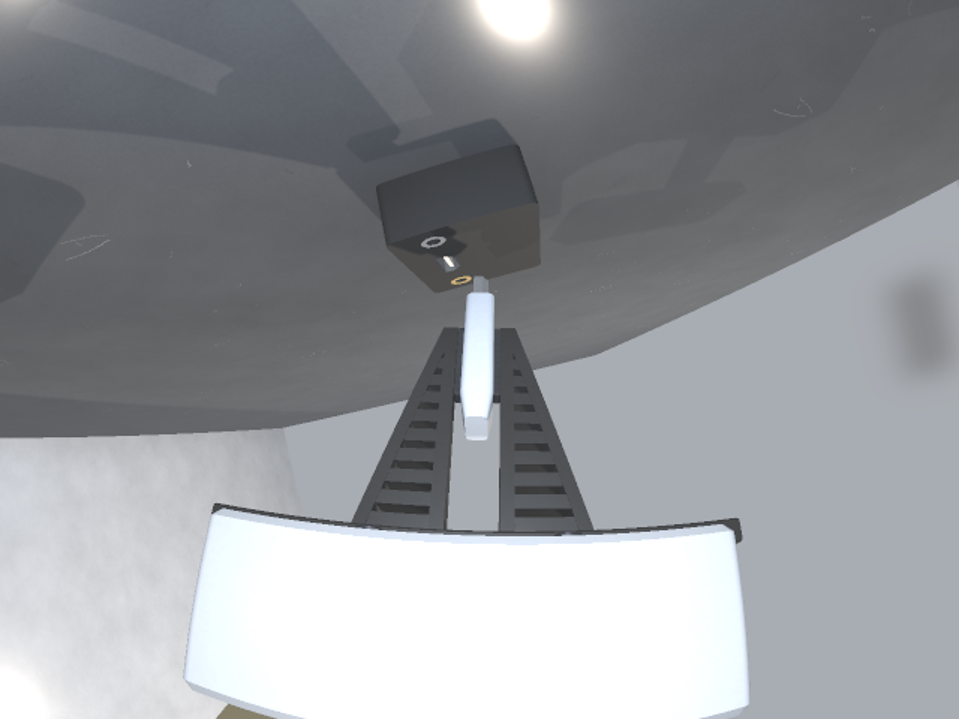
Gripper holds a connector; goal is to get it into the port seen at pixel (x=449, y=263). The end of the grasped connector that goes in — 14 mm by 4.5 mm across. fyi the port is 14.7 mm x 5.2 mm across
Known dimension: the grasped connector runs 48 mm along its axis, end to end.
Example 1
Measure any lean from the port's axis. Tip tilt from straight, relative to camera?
31° away from the camera.
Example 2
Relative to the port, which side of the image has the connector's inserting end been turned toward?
Right
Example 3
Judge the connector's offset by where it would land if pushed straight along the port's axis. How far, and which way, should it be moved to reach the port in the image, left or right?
7.9 mm left
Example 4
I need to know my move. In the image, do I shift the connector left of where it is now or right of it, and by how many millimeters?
Left of it, 7.9 mm
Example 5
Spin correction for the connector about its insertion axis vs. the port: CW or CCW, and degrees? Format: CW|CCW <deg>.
CCW 11
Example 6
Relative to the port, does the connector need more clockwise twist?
No.
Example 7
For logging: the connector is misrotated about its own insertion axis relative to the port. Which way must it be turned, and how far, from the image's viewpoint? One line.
counterclockwise 11 degrees
